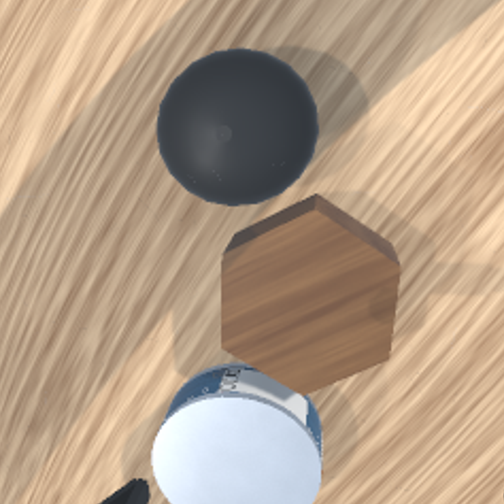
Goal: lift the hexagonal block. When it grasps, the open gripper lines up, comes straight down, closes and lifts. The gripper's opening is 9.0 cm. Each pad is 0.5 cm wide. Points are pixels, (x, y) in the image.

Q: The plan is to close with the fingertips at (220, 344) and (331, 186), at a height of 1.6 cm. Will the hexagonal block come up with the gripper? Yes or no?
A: Yes
